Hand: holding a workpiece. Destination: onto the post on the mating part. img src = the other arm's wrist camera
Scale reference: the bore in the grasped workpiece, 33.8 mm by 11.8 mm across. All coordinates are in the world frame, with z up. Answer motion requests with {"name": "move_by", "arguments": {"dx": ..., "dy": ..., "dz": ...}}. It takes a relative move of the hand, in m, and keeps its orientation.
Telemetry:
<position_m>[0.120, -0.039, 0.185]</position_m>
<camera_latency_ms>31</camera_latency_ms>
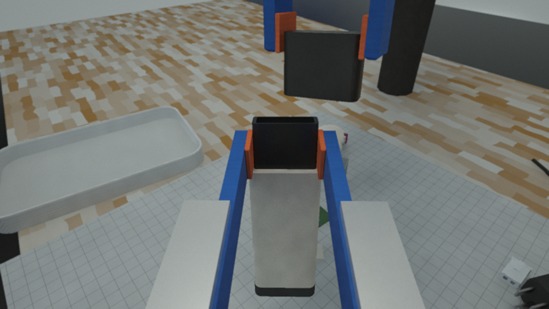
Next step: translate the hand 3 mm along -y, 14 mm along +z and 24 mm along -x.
{"name": "move_by", "arguments": {"dx": -0.024, "dy": -0.003, "dz": 0.014}}
